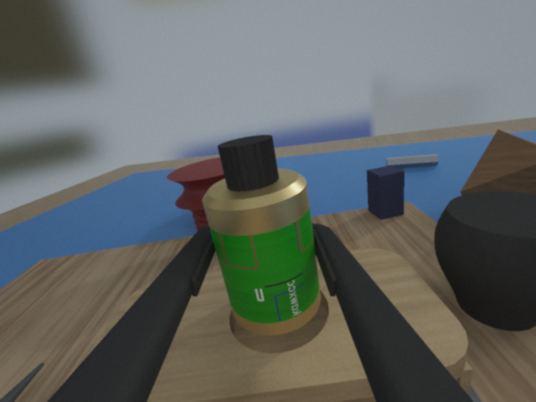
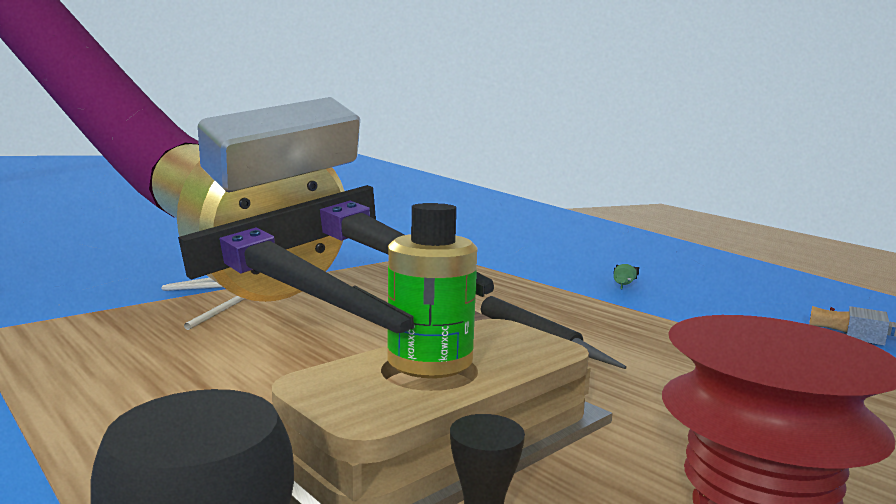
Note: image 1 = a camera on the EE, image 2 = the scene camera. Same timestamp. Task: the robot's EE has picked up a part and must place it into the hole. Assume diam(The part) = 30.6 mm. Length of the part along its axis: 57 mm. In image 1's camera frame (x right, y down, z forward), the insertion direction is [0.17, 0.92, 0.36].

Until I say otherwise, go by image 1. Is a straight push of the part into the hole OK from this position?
Yes. It's lined up and straight, so push it straight in.
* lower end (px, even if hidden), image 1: (276, 303)
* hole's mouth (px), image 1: (278, 309)
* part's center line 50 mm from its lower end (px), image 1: (249, 164)
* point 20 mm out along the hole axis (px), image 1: (268, 261)
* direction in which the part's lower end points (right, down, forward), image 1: [0.17, 0.92, 0.36]
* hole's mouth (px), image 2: (429, 369)
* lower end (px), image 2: (430, 363)
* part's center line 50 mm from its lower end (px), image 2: (433, 226)
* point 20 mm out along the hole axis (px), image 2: (431, 316)
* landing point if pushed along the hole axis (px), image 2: (429, 369)
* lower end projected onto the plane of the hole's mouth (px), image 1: (278, 309)
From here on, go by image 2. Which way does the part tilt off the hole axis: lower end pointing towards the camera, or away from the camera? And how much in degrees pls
away, 0.1°
